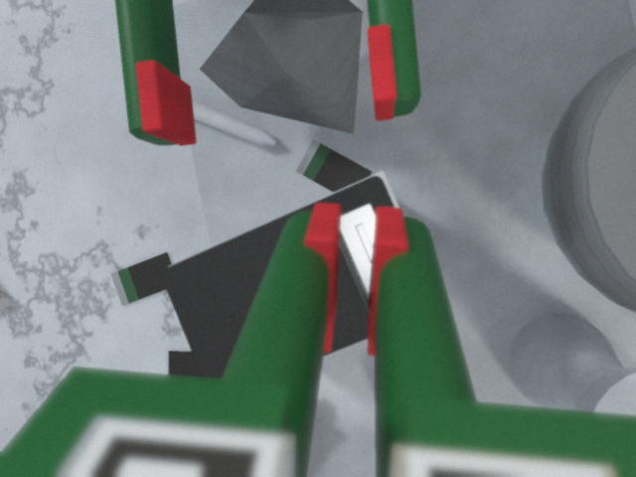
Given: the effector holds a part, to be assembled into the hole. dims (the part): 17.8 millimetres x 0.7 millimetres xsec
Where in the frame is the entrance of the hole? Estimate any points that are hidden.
(371, 256)
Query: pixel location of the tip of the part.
(353, 267)
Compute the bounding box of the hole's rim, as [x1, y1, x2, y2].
[355, 223, 388, 288]
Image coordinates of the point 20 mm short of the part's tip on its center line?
(353, 271)
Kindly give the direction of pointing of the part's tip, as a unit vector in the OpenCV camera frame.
[0.08, 0.02, 1.00]
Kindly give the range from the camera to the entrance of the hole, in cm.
13.9 cm
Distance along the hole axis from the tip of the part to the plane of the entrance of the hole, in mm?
Unclear from nearly end-on: about 1 to 16 mm. A look from the side would settle it.
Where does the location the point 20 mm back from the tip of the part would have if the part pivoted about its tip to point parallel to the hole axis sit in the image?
(347, 273)
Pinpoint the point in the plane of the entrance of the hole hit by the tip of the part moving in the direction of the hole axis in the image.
(355, 266)
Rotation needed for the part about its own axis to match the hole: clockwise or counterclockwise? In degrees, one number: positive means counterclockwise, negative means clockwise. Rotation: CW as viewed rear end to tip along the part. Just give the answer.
0
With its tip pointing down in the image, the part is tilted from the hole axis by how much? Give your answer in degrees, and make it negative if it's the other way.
1
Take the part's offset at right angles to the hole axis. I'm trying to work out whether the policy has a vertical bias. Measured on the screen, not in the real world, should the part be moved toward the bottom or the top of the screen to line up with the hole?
Top
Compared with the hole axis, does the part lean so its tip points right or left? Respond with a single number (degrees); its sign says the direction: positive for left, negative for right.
4
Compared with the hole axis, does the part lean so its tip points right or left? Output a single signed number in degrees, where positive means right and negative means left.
-4
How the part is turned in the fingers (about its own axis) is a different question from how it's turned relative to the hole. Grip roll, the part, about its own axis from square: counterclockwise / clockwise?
counterclockwise
